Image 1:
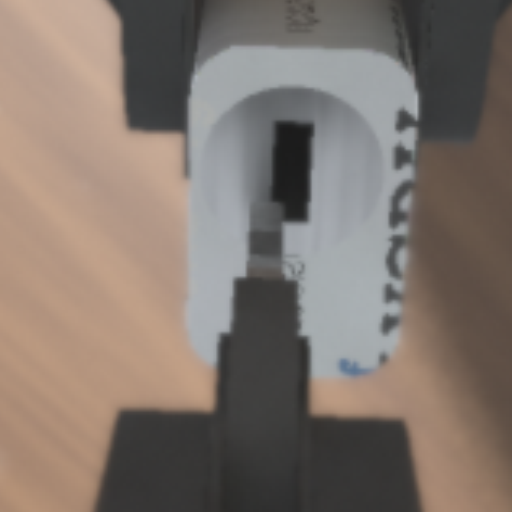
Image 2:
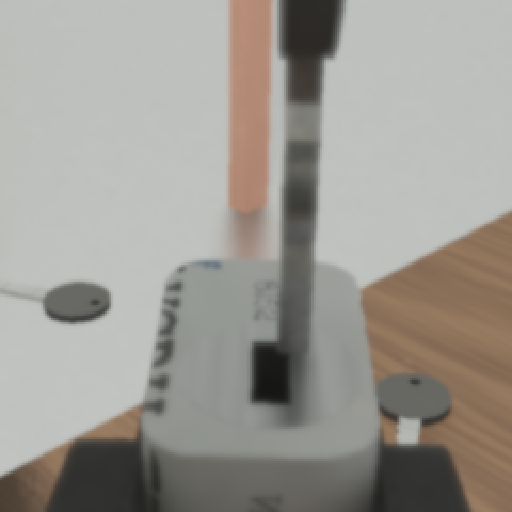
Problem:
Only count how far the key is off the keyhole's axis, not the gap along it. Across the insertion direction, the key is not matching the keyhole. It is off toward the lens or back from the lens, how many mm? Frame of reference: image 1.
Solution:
Back from the lens, 3.6 mm.
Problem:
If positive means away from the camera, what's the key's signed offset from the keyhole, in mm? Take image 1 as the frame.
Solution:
+3.6 mm
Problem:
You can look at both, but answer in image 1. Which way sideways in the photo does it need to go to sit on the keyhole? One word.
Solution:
right
